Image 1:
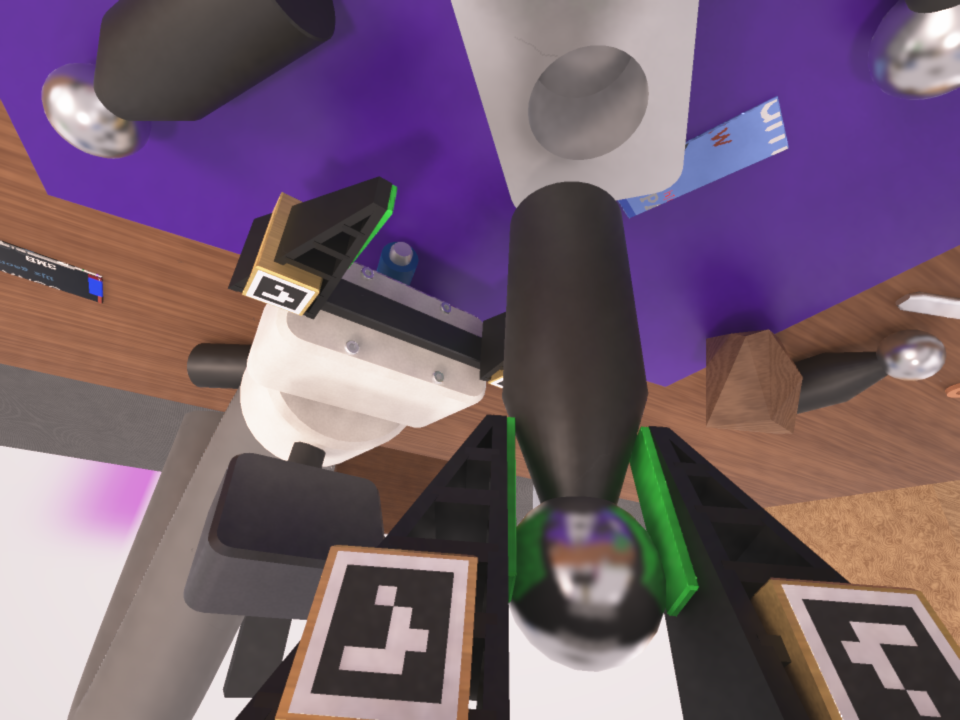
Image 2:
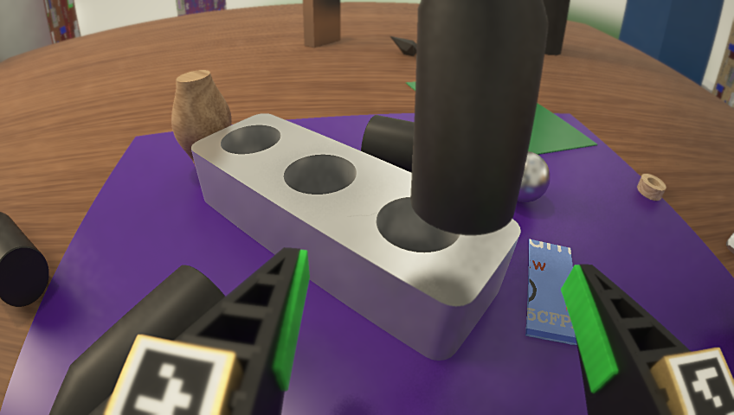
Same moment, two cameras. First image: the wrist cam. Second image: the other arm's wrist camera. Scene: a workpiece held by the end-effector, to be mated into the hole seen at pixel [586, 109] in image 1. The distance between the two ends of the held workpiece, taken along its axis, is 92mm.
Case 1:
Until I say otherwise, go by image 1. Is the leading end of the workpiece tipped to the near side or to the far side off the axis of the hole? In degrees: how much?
3.3° to the far side

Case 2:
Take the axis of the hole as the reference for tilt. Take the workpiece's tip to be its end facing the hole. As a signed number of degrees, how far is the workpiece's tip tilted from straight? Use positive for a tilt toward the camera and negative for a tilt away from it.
-3.3°

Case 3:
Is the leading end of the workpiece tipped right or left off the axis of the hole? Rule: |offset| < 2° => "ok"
ok

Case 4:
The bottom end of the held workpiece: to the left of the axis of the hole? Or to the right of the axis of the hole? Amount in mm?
6.6 mm left

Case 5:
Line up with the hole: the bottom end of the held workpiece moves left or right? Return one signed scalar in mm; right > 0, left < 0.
+6.6

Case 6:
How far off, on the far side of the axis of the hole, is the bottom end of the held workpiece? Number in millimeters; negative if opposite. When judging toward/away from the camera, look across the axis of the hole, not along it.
+16.9

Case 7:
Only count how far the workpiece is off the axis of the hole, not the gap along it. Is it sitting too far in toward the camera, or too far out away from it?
Too far out away from it
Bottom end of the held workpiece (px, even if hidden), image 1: x=564, y=227
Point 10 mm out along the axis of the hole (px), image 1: x=588, y=135
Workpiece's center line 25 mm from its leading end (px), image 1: x=568, y=305
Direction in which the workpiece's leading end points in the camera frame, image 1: [0.07, -0.84, 0.53]
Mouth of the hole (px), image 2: x=419, y=222
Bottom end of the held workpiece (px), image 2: x=462, y=203
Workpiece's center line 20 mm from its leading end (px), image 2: x=472, y=133
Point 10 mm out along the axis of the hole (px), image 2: x=422, y=197
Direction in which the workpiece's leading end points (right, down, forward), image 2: [0.02, 0.82, 0.58]
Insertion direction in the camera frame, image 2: [-0.02, 0.79, 0.62]
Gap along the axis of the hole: 20.6 mm
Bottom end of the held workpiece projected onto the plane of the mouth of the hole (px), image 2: x=450, y=258
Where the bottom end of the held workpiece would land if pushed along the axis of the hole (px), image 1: x=563, y=172

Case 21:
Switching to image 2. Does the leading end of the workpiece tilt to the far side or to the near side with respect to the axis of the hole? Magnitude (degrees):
2.3° to the near side

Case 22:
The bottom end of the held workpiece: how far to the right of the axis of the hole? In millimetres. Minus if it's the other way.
+11.5

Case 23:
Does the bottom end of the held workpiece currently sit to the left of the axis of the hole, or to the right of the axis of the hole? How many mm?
11.5 mm right
